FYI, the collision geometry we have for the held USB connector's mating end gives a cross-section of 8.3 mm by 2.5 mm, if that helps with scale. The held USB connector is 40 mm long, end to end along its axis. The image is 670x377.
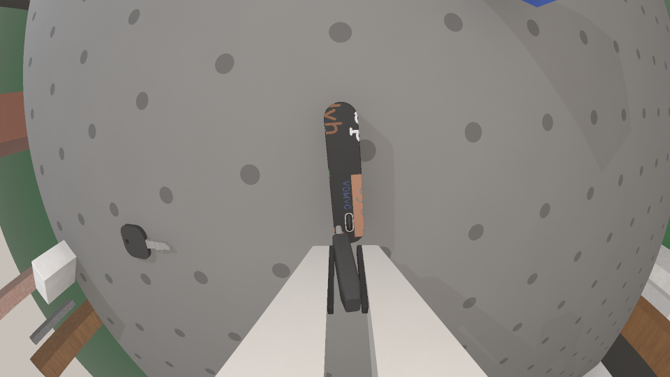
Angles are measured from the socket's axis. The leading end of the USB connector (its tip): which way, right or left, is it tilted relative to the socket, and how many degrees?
Left, 6°
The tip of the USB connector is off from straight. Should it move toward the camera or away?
away
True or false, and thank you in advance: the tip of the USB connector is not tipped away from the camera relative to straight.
True
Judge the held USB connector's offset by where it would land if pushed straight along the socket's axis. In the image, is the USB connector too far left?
Yes
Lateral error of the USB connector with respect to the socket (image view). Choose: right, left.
Left
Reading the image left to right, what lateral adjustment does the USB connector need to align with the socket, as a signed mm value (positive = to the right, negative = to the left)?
+5.2 mm
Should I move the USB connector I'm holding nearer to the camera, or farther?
I should move it nearer.
